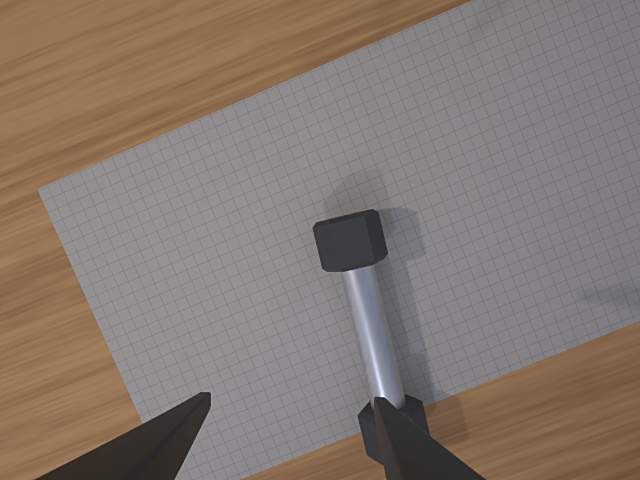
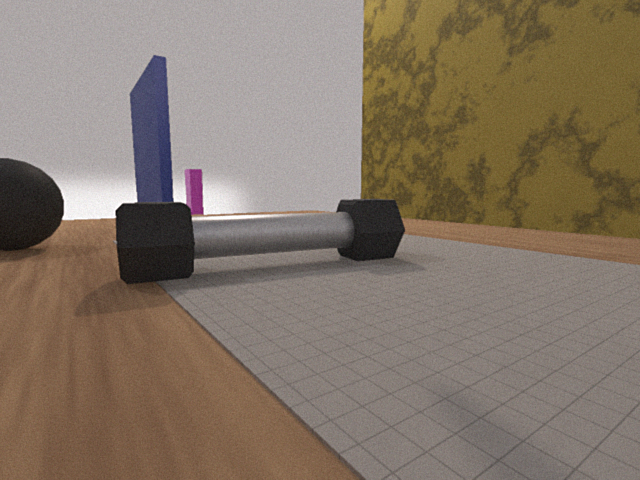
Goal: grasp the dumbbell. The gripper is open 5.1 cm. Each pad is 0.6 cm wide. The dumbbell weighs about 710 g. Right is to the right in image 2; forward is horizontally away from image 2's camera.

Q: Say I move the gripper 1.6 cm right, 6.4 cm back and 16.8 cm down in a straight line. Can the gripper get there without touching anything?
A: No
